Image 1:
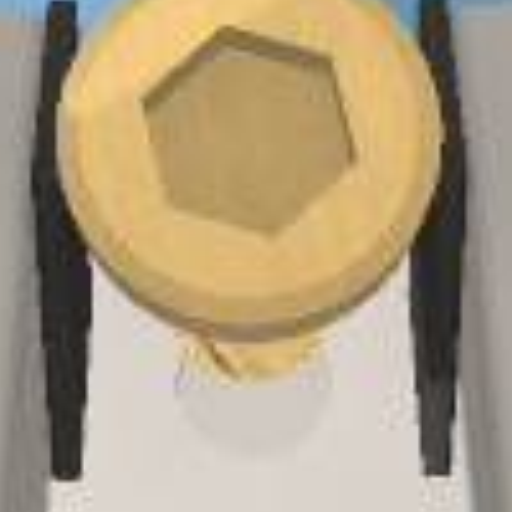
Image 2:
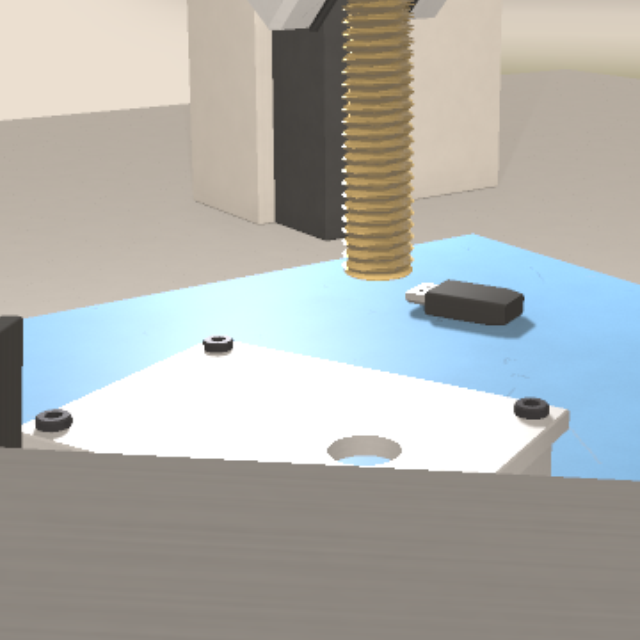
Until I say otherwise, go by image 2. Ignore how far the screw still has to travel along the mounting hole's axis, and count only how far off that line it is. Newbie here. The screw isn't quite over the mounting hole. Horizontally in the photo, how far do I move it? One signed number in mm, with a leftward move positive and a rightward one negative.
+2 mm

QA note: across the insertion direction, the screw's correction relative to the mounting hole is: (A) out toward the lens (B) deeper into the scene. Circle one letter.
B

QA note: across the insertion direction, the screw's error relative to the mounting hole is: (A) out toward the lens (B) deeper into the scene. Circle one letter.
A
